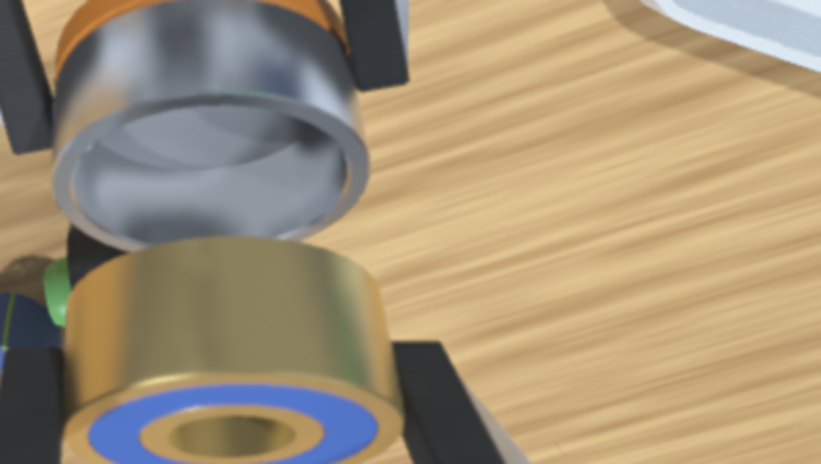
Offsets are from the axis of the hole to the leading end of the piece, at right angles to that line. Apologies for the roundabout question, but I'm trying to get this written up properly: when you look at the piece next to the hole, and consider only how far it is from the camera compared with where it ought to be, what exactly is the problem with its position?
It's too close to the camera
